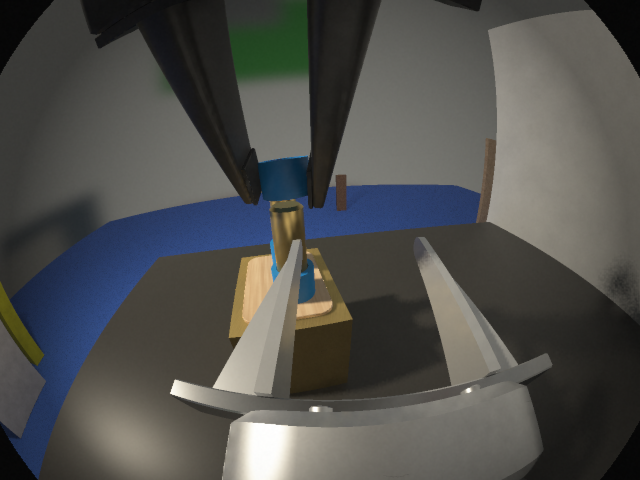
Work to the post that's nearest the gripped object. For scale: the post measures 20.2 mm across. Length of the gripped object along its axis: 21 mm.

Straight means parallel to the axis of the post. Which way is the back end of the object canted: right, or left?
It's canted left.

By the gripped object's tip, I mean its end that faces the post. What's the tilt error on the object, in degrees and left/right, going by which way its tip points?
3° right

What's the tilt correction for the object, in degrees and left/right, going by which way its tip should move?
3° left

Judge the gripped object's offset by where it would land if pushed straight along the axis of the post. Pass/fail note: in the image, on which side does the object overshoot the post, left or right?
Right

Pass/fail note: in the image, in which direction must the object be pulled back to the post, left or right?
Left

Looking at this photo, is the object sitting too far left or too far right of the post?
It's sitting too far right.
